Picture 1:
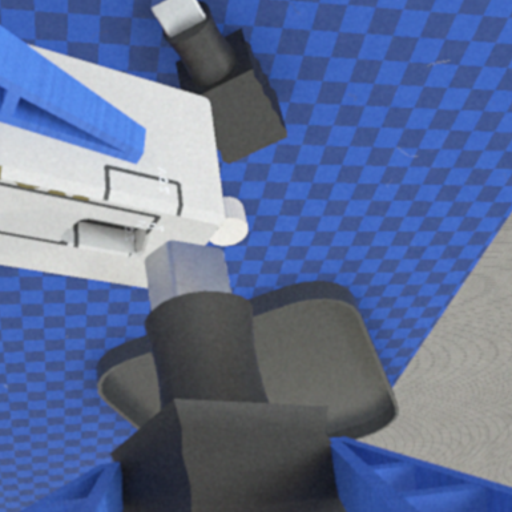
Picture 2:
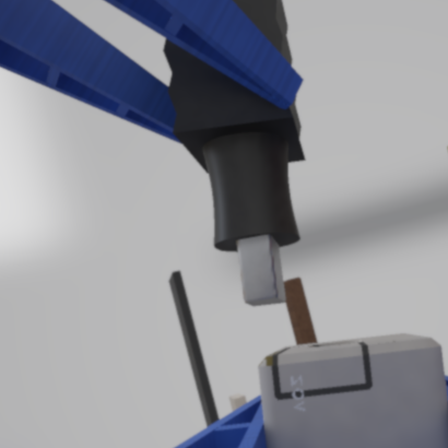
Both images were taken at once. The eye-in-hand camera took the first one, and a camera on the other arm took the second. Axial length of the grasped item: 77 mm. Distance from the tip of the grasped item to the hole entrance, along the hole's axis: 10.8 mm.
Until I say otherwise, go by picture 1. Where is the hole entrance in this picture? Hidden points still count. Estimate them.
[107, 238]
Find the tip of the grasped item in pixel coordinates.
[187, 254]
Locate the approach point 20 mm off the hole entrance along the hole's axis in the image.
[112, 323]
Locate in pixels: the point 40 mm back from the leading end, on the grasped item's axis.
[221, 448]
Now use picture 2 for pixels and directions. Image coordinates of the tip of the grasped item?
[265, 302]
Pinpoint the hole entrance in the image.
[335, 343]
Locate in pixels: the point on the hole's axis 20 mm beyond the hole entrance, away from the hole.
[325, 251]
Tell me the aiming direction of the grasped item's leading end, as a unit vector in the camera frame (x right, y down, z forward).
[0.13, 0.99, -0.07]
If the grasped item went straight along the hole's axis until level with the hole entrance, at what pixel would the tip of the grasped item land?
[270, 349]
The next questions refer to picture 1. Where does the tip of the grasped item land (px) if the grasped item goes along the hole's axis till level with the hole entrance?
[182, 208]
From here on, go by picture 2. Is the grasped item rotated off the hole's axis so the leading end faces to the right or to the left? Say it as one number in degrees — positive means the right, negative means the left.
1
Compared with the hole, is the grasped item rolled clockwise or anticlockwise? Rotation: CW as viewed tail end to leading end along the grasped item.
Clockwise
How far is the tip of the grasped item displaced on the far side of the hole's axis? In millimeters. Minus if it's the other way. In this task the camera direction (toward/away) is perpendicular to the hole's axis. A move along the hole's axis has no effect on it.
11
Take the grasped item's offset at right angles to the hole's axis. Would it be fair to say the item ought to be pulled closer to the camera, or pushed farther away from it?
pulled
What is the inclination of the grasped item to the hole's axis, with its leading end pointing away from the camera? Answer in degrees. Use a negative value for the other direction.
-3
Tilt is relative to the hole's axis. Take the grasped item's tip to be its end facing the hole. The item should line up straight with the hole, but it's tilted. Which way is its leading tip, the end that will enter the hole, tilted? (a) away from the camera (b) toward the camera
b
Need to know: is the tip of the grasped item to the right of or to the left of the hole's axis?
Left
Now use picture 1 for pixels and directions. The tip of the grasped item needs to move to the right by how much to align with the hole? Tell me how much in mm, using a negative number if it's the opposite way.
-16
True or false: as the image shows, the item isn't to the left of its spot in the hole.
True
